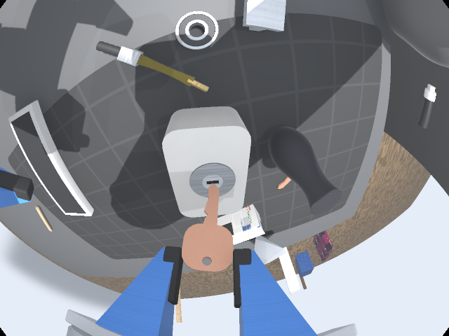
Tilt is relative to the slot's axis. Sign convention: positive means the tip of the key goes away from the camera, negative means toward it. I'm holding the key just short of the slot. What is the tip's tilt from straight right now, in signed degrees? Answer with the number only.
-6.0
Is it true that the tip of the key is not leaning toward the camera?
No
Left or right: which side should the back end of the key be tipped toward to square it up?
Right
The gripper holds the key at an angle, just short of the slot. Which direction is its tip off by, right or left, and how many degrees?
Right, 9.7 degrees
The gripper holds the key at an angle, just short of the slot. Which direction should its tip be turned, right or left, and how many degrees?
Left, 9.7 degrees
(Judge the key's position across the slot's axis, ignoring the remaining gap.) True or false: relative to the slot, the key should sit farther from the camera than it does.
True
